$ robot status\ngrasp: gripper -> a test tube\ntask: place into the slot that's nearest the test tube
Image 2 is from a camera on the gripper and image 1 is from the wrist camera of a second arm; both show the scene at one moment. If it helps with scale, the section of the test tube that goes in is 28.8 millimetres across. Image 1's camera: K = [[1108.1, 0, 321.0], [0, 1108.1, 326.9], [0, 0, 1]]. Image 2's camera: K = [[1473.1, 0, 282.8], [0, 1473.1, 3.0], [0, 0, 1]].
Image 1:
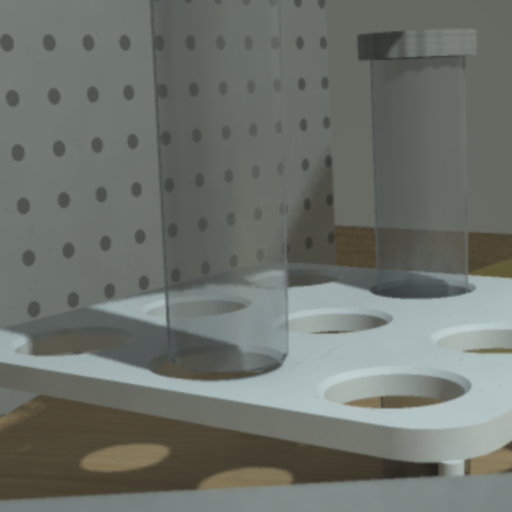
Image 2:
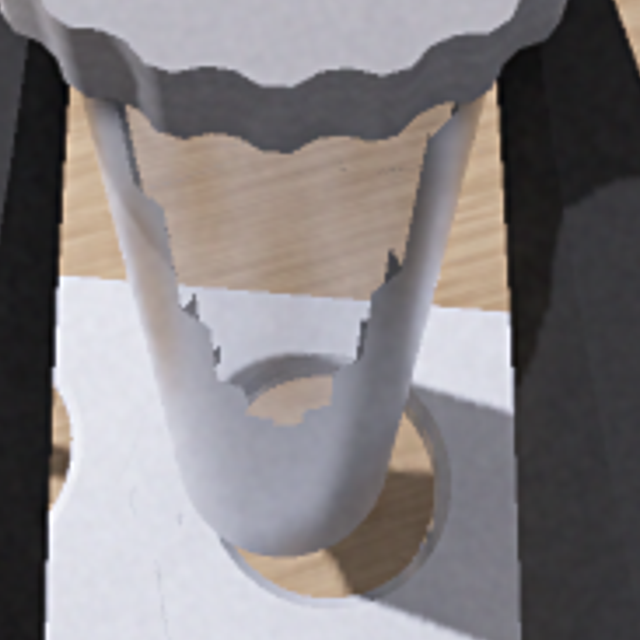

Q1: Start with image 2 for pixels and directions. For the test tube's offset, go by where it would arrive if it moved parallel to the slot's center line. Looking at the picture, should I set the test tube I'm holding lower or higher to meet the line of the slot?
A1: lower
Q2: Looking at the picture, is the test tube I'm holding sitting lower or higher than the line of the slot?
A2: higher
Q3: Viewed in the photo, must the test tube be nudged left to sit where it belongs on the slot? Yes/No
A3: No
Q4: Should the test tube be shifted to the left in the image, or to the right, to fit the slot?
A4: It should be shifted to the right.
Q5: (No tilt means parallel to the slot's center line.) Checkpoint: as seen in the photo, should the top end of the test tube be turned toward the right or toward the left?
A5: right
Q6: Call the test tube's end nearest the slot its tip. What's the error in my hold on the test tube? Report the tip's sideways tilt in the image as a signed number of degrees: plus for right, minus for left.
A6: 3°
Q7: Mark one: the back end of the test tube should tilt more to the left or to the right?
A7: right
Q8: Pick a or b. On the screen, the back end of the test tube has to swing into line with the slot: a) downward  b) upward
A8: a
